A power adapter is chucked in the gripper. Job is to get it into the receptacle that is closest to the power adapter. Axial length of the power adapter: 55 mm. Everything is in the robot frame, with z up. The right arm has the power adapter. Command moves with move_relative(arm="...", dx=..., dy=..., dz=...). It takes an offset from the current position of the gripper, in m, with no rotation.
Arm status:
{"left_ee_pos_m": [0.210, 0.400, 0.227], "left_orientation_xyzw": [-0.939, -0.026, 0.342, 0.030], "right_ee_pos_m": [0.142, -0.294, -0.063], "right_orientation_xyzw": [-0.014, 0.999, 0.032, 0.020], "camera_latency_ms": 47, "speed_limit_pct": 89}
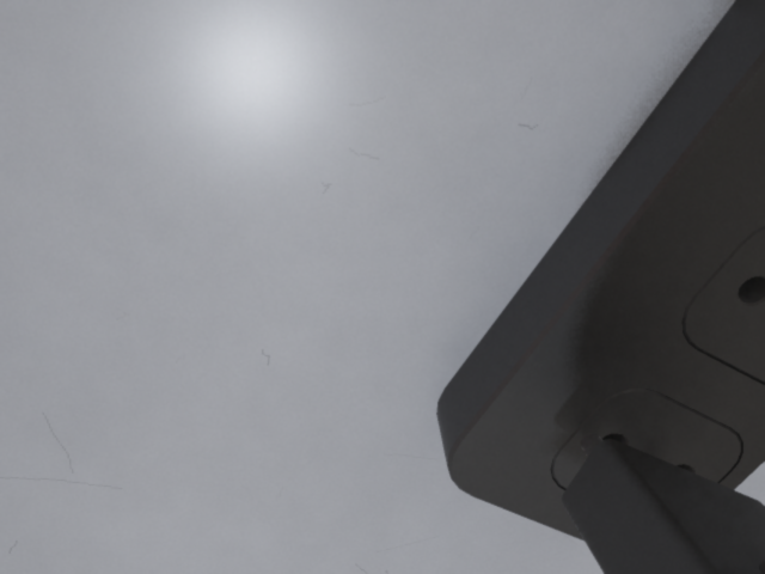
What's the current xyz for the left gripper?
[0.210, 0.400, 0.227]
